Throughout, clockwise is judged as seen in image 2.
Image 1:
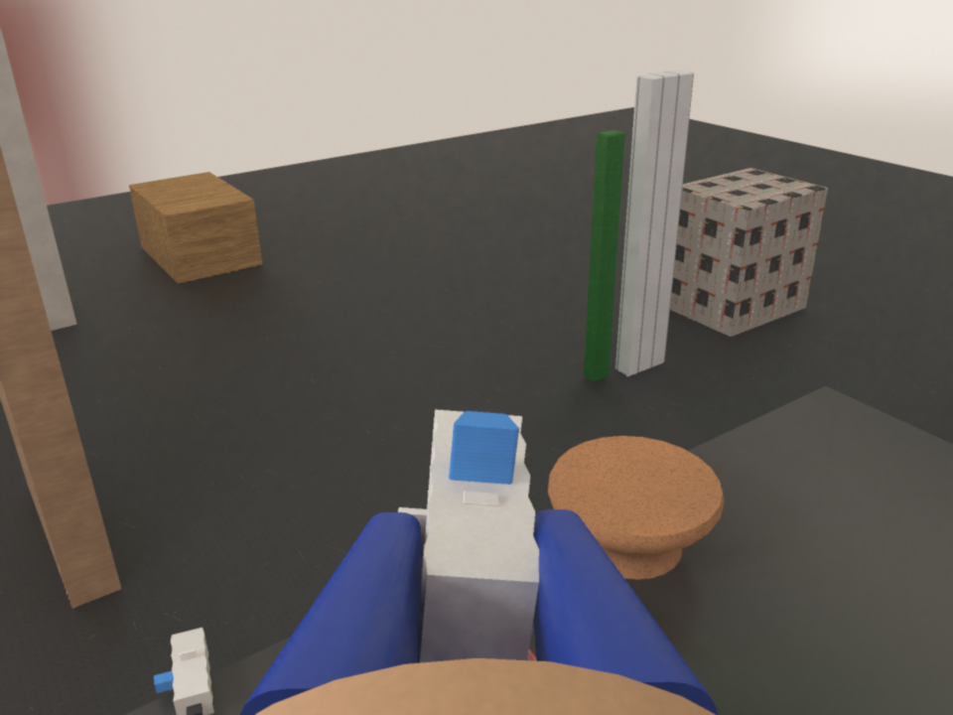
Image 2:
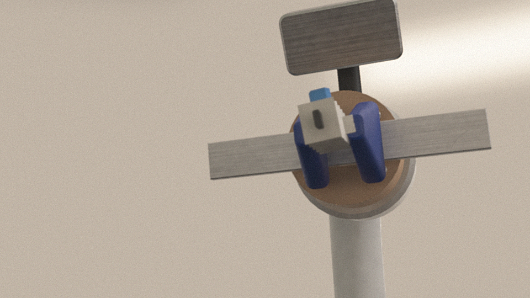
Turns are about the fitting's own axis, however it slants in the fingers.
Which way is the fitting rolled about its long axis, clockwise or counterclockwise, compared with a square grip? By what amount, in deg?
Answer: 6° counterclockwise
